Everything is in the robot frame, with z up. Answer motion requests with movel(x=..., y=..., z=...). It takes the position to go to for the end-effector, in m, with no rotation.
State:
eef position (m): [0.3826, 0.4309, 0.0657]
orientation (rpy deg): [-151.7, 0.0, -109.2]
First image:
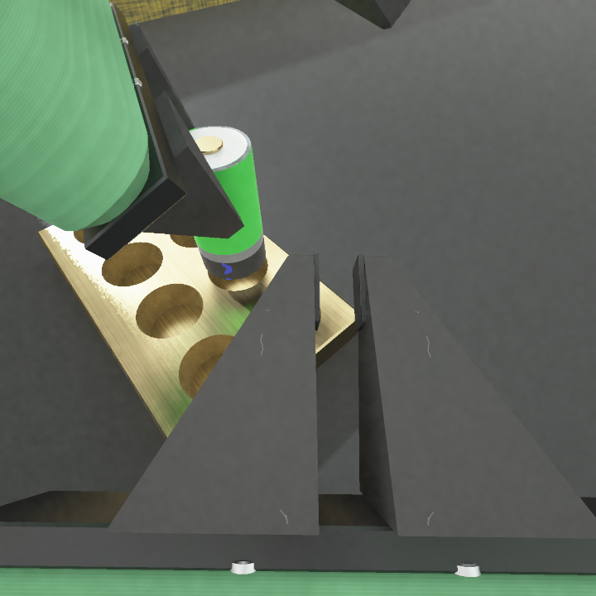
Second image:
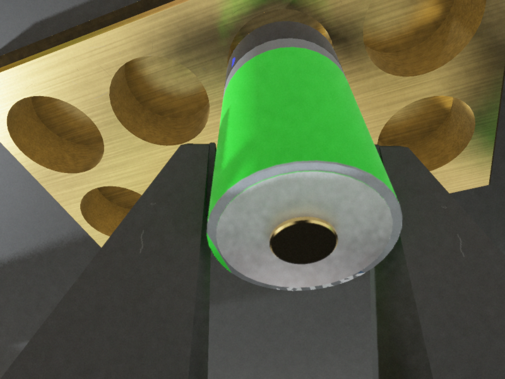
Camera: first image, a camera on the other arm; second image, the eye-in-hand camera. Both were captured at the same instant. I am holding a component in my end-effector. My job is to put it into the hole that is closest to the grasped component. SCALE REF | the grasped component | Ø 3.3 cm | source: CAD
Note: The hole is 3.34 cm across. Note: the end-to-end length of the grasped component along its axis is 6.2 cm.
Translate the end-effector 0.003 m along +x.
movel(x=0.3856, y=0.4309, z=0.0657)
